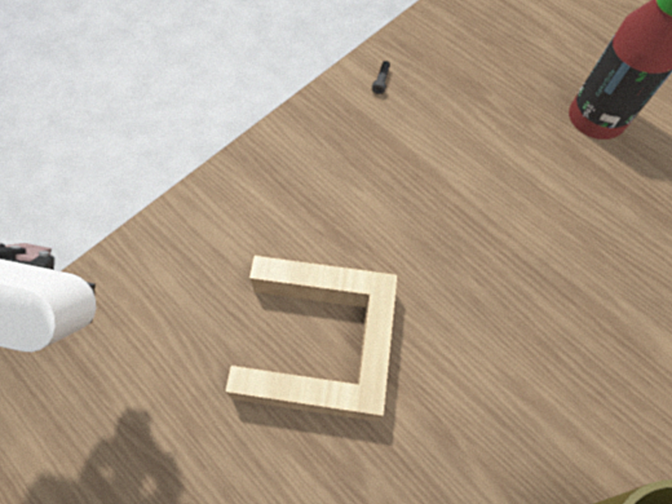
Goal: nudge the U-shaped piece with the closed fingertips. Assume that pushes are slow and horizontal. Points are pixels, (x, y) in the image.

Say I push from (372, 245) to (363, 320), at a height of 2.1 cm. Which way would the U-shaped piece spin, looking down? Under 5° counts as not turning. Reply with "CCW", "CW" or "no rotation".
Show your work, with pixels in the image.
In the image, it goes mostly down.
The center of mass is at (329, 338).
The push's line passes right of the center of mass.
Pushing down, right of the center of mass, turns it clockwise.
Answer: CW
